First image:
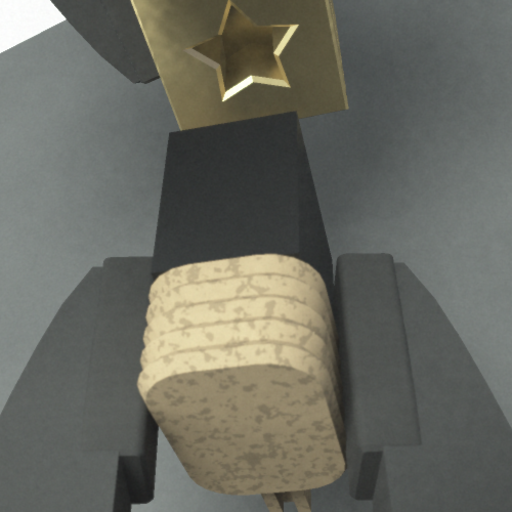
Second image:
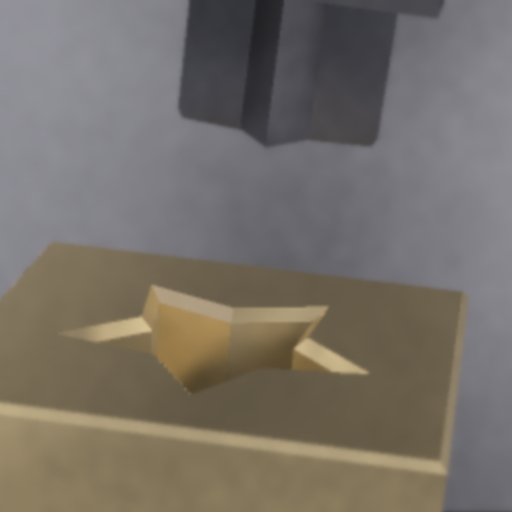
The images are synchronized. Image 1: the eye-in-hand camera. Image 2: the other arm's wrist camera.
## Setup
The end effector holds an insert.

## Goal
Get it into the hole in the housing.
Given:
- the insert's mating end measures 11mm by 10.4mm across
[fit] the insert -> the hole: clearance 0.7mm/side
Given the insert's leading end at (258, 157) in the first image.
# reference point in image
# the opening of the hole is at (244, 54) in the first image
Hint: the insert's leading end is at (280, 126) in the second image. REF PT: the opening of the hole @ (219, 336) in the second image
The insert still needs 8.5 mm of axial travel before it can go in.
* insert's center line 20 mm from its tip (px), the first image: (255, 264)
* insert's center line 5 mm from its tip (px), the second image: (292, 32)
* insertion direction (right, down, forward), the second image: [-0.07, 0.88, 0.48]
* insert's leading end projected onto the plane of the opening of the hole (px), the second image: (266, 274)
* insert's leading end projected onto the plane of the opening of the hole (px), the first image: (257, 119)
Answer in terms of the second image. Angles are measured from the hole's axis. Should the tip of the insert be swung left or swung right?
It should be swung right.
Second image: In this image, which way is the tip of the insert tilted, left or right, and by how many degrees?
Left, 2 degrees
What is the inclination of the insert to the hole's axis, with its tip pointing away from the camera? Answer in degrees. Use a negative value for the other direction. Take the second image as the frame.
0
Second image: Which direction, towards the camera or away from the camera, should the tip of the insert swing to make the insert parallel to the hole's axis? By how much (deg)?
0°
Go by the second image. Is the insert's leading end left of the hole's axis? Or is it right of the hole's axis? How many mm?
2.3 mm right
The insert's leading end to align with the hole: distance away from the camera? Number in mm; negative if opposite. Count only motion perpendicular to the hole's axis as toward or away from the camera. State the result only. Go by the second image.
-11.0
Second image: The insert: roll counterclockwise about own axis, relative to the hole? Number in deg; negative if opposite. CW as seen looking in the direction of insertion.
0
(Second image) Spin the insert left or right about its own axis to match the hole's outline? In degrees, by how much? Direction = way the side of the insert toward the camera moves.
0°
